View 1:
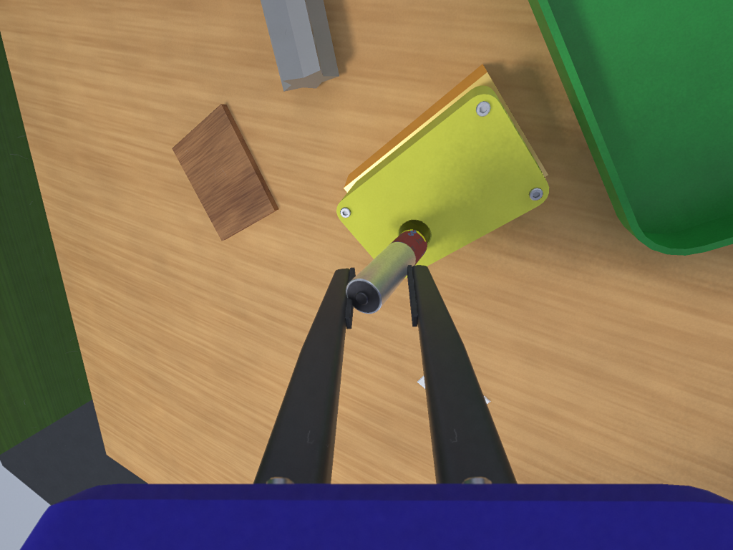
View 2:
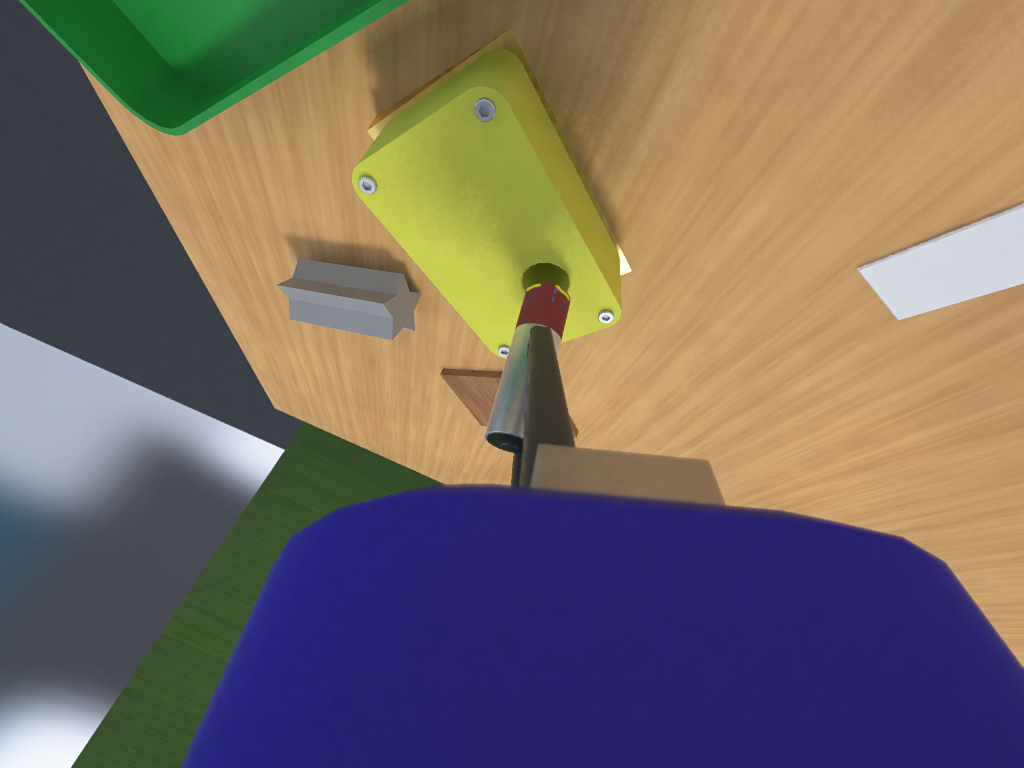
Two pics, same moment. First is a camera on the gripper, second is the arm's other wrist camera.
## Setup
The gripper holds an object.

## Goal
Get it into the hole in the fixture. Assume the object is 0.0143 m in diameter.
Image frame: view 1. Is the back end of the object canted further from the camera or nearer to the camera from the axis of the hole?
nearer

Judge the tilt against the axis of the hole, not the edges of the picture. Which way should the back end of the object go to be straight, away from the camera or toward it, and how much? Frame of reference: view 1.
Away from the camera, 2 degrees.

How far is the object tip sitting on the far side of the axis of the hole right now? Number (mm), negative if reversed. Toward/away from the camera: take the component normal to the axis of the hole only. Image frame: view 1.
1.3

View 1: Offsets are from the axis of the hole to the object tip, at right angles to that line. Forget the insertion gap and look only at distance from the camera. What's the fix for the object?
Move it toward the camera.

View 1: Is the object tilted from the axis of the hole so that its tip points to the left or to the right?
right

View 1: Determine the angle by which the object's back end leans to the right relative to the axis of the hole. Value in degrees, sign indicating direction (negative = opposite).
-14
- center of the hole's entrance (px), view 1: [414, 235]
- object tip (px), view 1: [412, 243]
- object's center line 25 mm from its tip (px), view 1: [391, 266]
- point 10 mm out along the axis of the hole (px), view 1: [411, 245]
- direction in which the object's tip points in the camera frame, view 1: [0.45, -0.45, 0.77]
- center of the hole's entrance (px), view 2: [545, 283]
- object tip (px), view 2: [548, 296]
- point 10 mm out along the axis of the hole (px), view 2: [542, 304]
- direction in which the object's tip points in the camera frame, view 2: [0.24, -0.86, 0.45]
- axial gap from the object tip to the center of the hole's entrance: 6.2 mm
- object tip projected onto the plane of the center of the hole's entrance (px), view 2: [549, 284]
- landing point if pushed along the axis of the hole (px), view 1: [414, 237]

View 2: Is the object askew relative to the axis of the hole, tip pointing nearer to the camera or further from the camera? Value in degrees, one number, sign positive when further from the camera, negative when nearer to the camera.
-13

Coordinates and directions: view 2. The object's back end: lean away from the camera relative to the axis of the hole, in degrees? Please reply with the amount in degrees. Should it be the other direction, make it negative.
13

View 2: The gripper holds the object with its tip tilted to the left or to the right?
The tip is tilted to the right.

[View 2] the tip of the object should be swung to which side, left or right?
left
